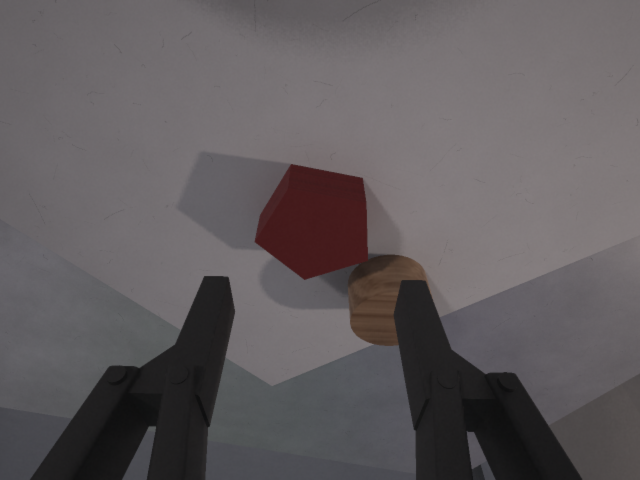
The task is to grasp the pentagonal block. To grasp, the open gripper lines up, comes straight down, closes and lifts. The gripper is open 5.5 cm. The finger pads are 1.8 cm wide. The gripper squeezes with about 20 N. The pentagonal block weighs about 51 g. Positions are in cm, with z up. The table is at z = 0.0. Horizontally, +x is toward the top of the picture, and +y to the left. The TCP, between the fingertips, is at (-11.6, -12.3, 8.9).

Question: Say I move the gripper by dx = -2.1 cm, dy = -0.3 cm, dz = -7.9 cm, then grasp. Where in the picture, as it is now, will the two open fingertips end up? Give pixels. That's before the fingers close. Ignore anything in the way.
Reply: (271, 206) and (376, 209)

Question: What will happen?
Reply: A finger hits the pentagonal block on the way in.

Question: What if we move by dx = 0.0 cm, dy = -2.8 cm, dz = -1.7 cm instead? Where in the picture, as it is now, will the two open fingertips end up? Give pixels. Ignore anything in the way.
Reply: (316, 260) and (466, 263)
